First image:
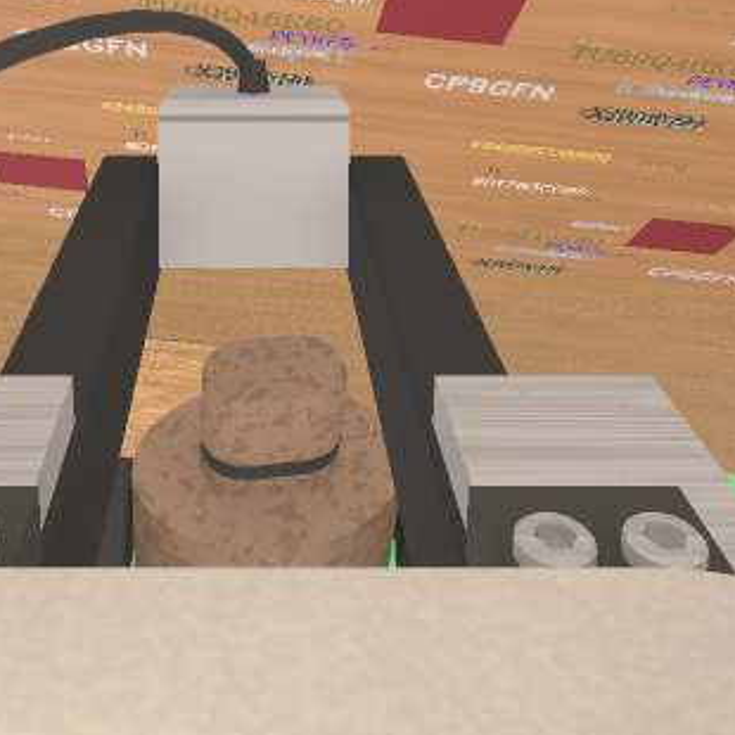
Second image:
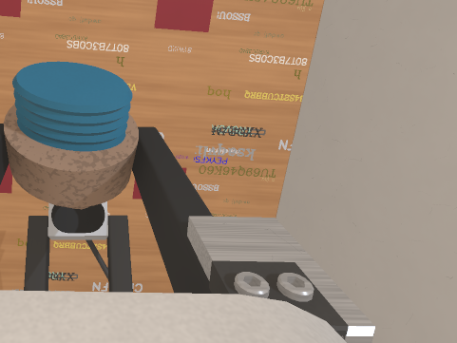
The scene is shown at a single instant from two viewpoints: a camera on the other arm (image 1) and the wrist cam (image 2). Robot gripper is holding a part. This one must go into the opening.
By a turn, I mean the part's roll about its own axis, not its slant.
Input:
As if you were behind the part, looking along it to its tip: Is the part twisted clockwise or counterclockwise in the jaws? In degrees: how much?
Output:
10 degrees clockwise
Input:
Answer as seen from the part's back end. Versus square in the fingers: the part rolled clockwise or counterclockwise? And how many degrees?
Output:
10 degrees clockwise
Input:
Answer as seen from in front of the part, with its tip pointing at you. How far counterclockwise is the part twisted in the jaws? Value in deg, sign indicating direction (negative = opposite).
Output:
10
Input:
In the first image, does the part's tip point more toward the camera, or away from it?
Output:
Toward
